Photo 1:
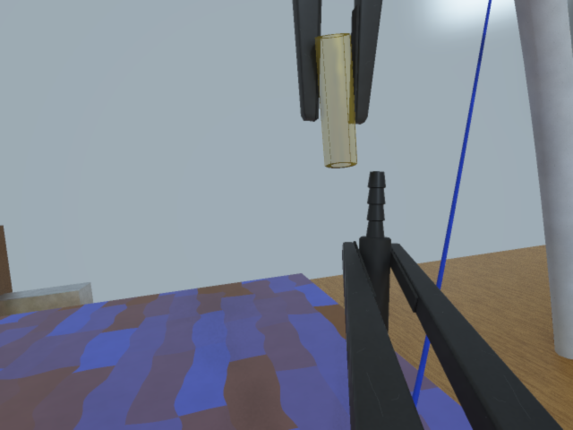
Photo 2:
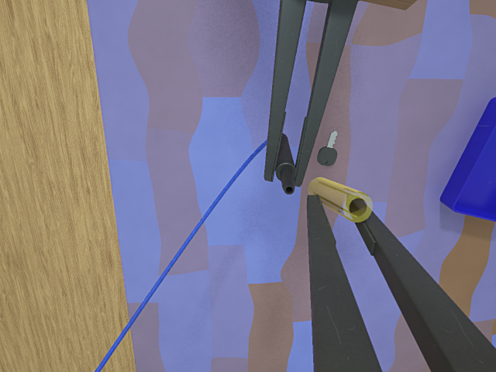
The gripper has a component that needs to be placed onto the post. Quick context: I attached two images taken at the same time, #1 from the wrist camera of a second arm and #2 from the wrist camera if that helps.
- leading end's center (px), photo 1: (340, 165)
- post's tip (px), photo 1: (377, 171)
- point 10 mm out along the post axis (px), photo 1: (377, 144)
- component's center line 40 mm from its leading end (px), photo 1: (333, 47)
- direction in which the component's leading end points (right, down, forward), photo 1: [0.10, 0.95, 0.29]
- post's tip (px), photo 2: (289, 189)
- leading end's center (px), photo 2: (319, 189)
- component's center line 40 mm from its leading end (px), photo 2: (353, 205)
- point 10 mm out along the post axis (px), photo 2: (290, 198)
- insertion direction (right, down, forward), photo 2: [0.02, -0.37, 0.93]
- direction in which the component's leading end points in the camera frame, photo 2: [-0.15, -0.14, 0.98]
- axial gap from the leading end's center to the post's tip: 0.002 m
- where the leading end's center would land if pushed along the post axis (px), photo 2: (318, 187)
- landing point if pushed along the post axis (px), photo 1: (340, 169)
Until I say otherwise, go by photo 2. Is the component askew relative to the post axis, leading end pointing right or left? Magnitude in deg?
left, 14 degrees
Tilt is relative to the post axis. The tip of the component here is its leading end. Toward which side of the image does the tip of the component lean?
Left
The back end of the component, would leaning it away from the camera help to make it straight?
Yes
